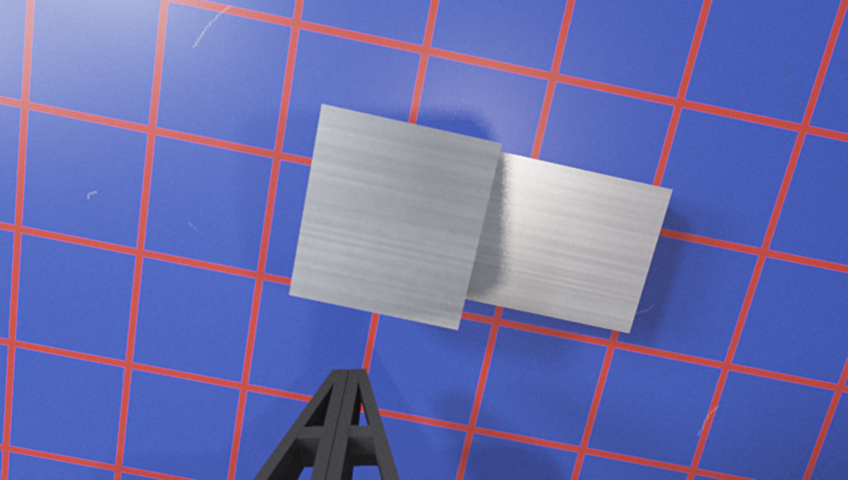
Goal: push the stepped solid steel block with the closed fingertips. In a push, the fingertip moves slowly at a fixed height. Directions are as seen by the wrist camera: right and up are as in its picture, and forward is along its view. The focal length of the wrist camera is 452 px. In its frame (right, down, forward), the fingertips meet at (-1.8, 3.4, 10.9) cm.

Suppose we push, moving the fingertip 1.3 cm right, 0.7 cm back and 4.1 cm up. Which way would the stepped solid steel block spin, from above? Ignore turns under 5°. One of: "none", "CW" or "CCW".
CW
